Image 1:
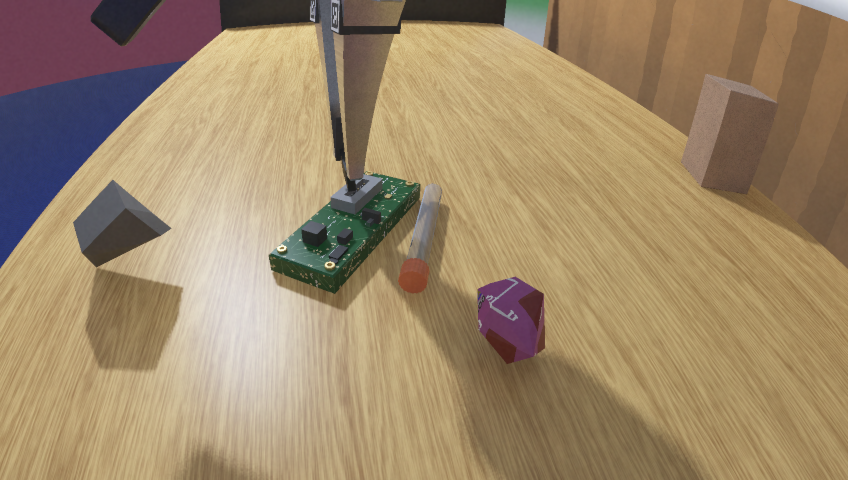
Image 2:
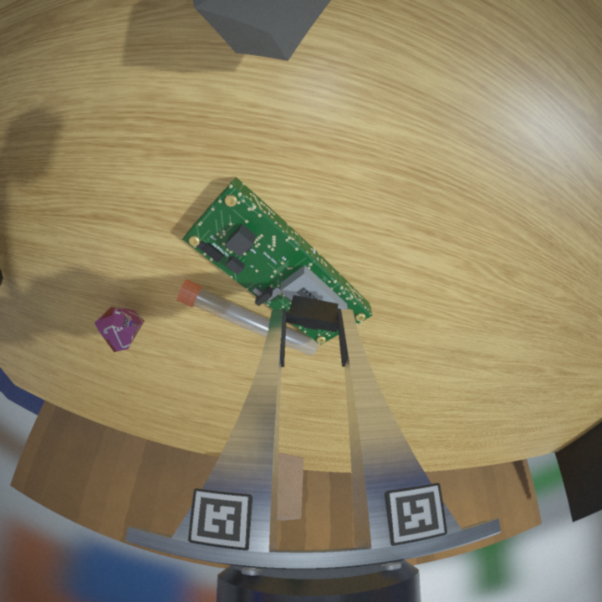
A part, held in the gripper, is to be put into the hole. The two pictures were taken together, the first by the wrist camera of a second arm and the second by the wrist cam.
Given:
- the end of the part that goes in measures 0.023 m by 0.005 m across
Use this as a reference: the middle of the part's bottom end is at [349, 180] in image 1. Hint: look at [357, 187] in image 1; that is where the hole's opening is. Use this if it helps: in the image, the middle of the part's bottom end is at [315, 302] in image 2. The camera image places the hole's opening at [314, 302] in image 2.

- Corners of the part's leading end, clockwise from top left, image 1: [342, 171], [350, 169], [356, 190], [348, 192]
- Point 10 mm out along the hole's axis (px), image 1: [356, 173]
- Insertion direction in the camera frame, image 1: [-0.05, 0.82, 0.58]
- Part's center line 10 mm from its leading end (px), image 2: [313, 315]
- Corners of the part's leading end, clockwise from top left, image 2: [293, 294], [338, 303], [336, 310], [292, 302]
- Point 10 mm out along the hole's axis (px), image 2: [314, 315]
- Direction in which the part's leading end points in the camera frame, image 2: [0.14, -0.58, 0.80]
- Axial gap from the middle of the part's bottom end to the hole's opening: 5.6 mm
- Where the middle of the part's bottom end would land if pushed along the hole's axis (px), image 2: [315, 295]
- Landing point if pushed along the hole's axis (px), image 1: [349, 188]

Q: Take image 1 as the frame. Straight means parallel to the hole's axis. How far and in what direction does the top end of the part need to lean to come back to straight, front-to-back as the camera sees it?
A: 6.8° away from the camera

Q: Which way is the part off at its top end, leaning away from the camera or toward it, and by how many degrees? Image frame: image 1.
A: Toward the camera, 6.8°

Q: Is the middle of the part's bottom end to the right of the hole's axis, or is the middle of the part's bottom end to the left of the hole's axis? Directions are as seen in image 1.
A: Left

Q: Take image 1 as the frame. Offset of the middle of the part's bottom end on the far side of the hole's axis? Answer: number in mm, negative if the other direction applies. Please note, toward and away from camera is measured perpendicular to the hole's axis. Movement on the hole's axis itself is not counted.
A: -1.3

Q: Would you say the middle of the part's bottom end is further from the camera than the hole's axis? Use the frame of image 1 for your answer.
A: No

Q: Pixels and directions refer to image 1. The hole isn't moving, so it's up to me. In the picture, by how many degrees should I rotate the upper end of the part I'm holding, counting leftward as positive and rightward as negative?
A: -4.1°

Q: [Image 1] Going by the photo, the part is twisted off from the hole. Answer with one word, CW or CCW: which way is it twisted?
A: CCW

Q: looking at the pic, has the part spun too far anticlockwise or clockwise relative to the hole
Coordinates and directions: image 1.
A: anticlockwise

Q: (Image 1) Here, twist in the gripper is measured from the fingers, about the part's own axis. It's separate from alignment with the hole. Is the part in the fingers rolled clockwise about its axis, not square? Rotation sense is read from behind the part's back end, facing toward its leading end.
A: Yes

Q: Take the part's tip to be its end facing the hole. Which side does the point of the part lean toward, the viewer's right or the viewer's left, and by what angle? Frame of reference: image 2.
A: The viewer's right, 5.3°

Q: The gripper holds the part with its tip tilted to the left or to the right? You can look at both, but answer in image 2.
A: The tip is tilted to the right.
